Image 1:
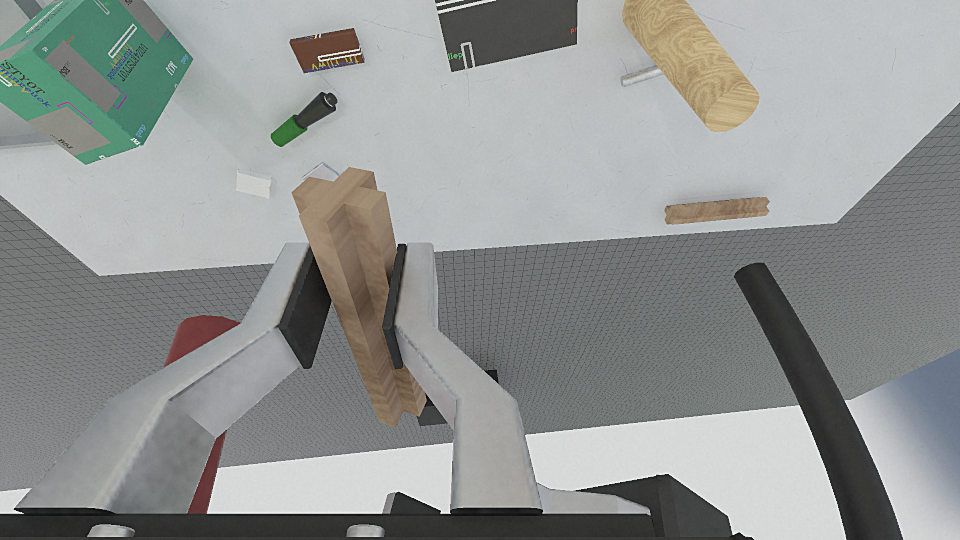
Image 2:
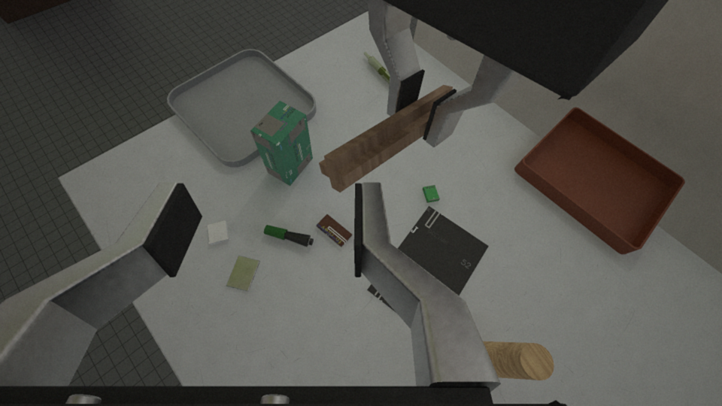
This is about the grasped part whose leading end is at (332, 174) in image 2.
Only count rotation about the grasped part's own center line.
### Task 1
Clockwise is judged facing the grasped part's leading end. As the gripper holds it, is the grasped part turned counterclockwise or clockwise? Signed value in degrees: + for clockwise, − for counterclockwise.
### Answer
-18.6

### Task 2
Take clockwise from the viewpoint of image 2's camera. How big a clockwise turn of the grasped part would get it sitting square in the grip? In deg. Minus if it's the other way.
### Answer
18.6

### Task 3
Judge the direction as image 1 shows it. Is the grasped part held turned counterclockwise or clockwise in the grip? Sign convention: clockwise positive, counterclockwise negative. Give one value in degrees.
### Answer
18.6

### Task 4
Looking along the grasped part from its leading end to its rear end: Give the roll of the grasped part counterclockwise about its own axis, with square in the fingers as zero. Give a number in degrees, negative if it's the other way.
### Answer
18.6
